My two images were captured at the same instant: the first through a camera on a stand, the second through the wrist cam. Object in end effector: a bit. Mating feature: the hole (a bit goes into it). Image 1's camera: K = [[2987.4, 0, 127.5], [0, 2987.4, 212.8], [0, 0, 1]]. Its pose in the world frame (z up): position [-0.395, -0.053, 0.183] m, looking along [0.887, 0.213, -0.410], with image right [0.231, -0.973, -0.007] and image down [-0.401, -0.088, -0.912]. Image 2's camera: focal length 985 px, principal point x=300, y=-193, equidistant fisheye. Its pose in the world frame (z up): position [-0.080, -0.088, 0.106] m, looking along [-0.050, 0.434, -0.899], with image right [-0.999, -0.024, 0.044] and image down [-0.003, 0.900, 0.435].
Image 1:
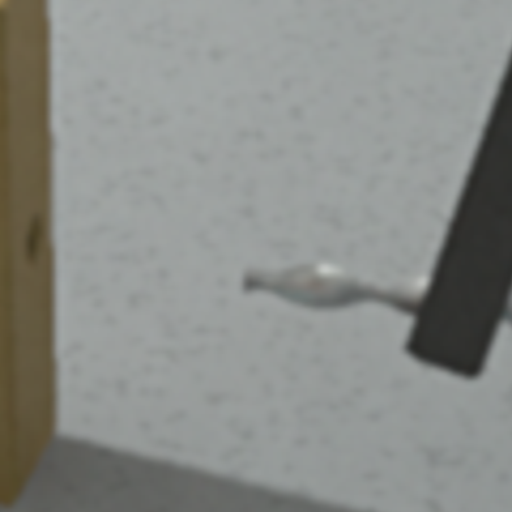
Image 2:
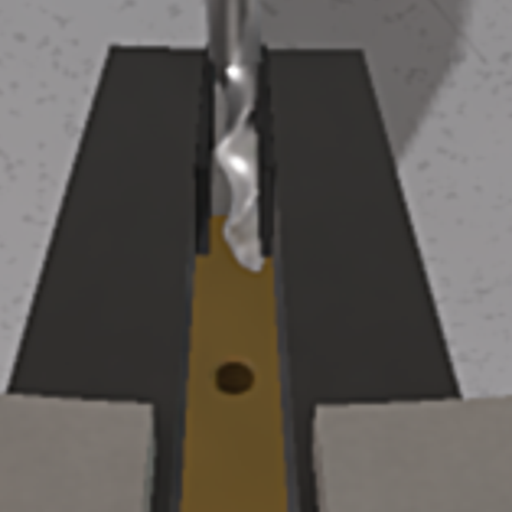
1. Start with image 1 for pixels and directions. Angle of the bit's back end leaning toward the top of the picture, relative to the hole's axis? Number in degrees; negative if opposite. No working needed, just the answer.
0

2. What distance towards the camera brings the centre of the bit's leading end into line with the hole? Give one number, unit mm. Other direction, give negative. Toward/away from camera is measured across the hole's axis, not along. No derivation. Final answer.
-1.3

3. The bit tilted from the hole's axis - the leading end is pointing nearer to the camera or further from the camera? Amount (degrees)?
2° nearer

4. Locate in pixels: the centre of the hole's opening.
x=34, y=241

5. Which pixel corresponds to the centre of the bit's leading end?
x=244, y=278

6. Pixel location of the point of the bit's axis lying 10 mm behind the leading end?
x=327, y=287

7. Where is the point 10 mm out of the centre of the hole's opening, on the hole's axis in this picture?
x=114, y=248

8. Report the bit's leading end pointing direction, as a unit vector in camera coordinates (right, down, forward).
[-0.98, -0.10, 0.18]

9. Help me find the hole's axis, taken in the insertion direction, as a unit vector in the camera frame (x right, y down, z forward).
[-0.97, -0.09, 0.21]

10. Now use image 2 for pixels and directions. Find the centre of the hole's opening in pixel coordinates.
x=234, y=375

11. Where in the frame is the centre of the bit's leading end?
x=247, y=255

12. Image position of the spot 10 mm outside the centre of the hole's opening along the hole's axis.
x=232, y=337

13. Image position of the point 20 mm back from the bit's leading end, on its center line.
x=239, y=138

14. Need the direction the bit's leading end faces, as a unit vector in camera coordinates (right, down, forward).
[0.01, 0.91, 0.41]

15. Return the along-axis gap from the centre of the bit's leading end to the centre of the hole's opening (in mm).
26.4

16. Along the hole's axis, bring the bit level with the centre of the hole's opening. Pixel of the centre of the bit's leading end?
x=249, y=367

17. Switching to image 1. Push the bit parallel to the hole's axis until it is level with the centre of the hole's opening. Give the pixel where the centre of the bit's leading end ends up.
x=30, y=258

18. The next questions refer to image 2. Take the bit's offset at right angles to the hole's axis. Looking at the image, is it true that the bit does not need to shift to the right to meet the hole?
Yes

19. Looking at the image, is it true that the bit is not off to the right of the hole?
No

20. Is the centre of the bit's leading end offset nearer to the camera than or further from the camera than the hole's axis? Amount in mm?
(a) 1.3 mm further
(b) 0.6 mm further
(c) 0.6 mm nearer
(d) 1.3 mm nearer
a

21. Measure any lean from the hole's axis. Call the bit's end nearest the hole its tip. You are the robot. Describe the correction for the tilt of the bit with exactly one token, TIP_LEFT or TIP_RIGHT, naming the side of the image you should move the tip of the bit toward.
TIP_LEFT

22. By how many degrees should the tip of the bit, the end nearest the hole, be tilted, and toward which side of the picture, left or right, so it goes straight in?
2° to the left
